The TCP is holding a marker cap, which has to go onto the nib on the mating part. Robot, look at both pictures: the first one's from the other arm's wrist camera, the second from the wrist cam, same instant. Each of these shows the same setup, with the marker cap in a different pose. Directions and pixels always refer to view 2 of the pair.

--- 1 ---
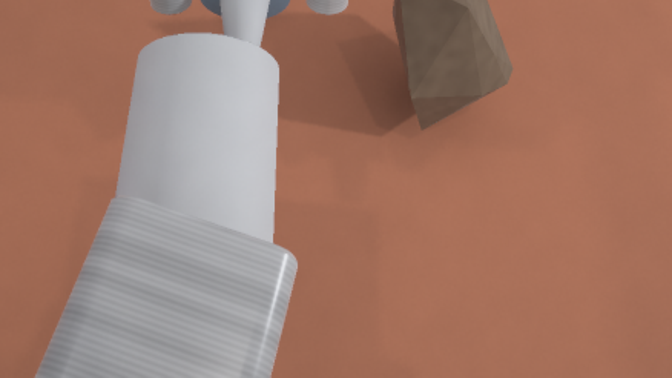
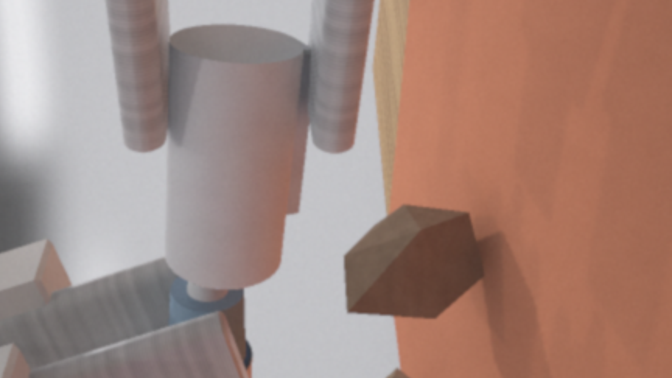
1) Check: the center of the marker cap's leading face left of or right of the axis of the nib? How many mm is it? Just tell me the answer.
right, 2.7 mm
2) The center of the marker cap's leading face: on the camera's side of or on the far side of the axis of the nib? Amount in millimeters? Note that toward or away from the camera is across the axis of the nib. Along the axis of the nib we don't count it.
camera's side, 4.7 mm
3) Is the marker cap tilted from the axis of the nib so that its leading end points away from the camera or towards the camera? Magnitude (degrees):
away, 1.3°

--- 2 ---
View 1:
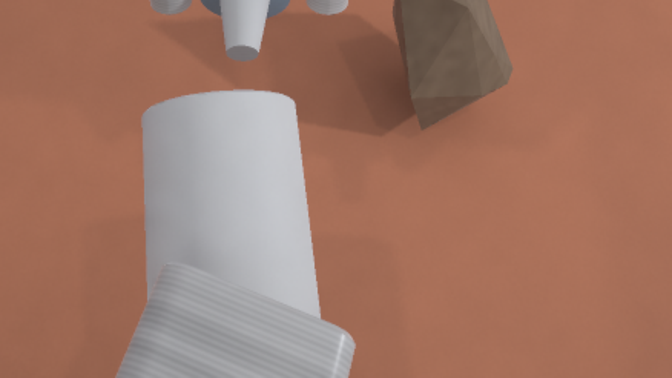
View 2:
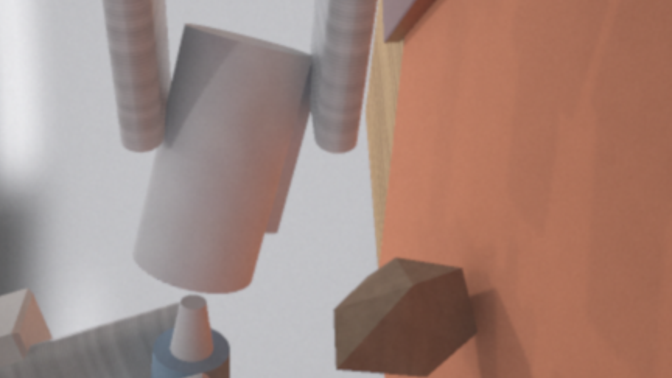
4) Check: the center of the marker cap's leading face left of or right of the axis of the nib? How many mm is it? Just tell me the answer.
left, 0.4 mm
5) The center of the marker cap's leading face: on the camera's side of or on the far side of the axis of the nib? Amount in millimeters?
camera's side, 2.8 mm
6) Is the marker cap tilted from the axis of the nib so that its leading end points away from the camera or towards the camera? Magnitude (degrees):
towards, 7.9°

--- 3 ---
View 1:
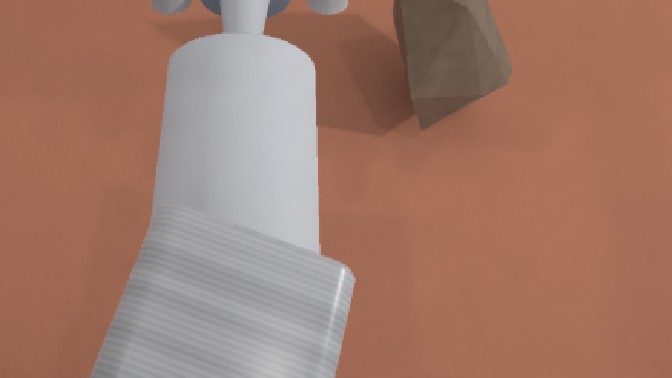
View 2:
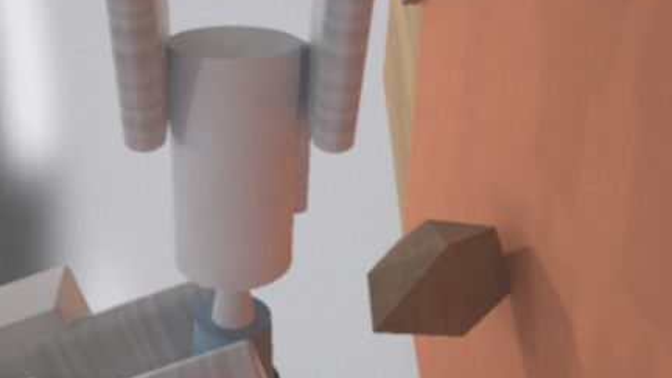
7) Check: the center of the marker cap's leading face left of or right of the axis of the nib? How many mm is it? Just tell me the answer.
0.0 mm
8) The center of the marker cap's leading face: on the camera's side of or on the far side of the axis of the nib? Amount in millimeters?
0.0 mm
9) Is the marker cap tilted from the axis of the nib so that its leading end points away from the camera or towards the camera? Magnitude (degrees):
0.0°

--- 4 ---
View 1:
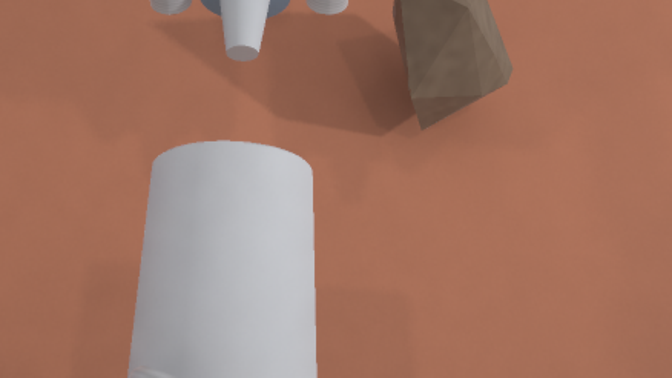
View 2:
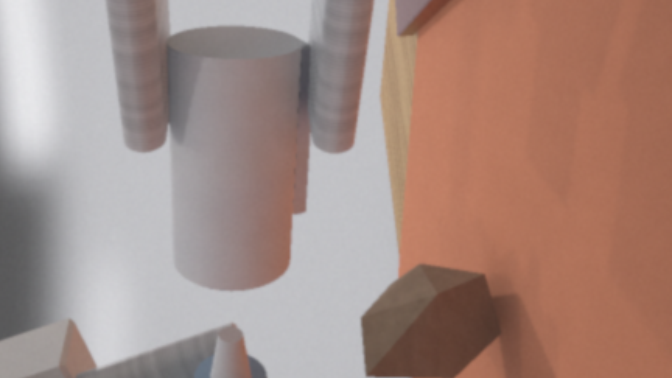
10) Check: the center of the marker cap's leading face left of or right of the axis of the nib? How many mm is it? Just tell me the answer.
right, 0.1 mm
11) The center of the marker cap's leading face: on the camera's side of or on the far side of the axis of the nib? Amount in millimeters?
camera's side, 0.6 mm
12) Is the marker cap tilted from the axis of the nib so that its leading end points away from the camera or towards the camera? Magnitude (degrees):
0.0°

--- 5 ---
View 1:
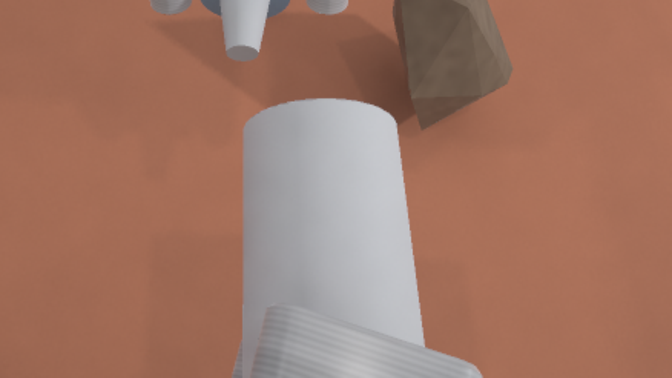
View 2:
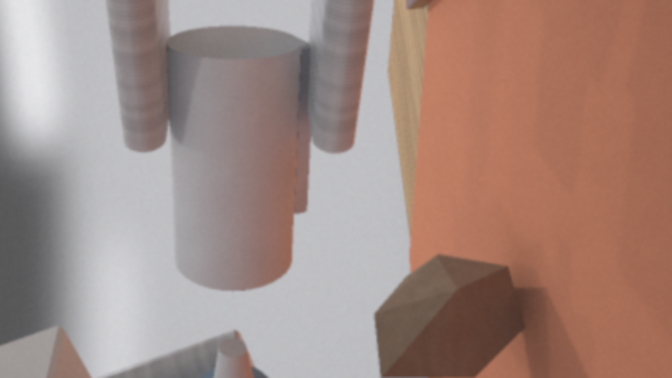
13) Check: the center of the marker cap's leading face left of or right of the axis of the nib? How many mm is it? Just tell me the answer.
right, 0.5 mm
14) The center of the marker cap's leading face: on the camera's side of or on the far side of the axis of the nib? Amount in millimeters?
far side, 10.8 mm
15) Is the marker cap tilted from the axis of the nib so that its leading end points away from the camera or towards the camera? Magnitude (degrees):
towards, 2.0°

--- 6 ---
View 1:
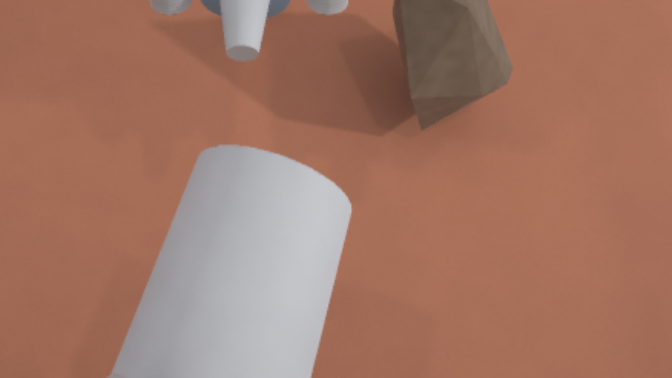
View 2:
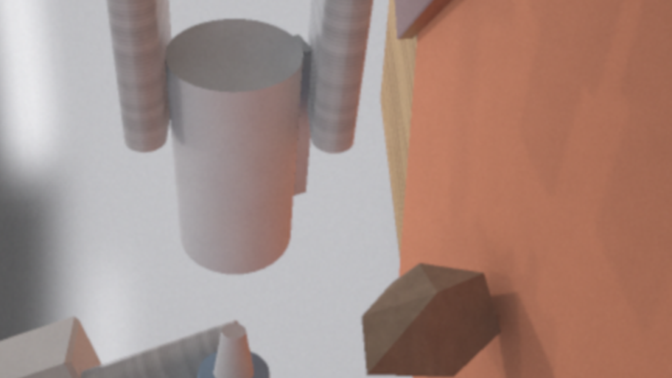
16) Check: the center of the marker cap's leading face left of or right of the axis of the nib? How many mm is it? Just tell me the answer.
right, 0.2 mm
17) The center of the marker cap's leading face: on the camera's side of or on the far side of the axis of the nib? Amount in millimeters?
far side, 4.7 mm
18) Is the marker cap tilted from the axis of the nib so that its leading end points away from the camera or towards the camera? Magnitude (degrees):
away, 16.9°
